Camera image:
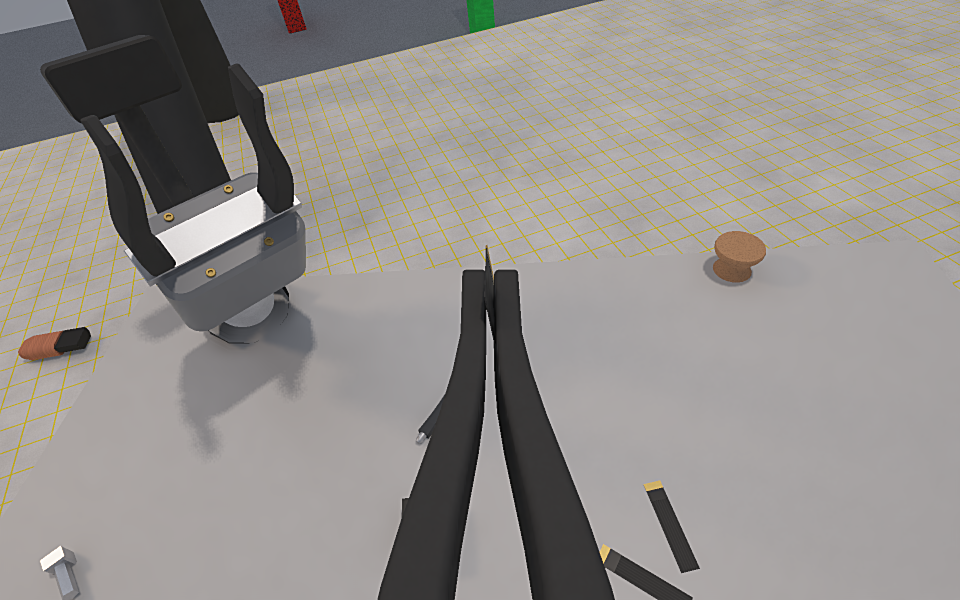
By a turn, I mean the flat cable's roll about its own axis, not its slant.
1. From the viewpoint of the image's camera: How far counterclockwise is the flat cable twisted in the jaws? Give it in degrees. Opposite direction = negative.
12
